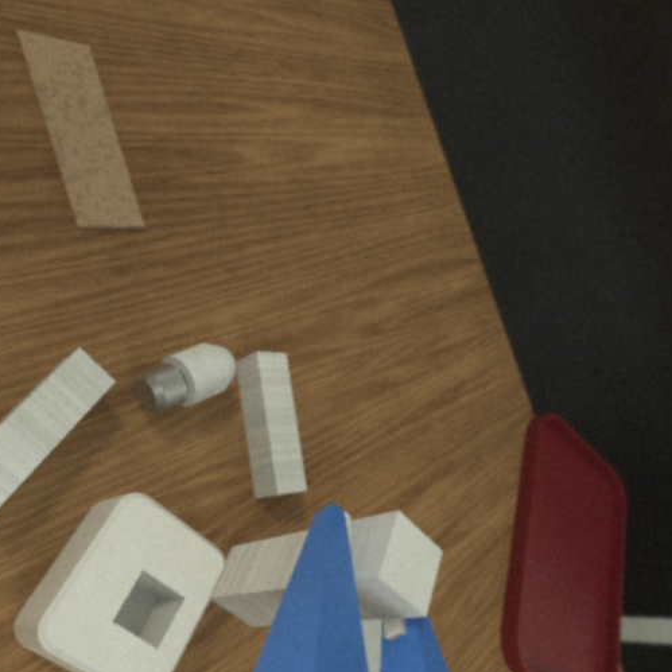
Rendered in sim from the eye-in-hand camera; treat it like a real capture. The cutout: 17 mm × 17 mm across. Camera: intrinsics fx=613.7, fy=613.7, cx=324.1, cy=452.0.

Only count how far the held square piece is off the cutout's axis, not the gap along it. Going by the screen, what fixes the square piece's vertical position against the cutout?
Bring it lower
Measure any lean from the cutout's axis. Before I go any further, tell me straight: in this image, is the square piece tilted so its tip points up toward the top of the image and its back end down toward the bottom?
No
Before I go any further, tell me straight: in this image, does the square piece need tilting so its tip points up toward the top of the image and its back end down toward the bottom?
Yes
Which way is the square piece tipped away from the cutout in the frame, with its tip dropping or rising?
dropping
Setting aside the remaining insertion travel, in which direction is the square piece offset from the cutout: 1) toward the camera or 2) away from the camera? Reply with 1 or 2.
2
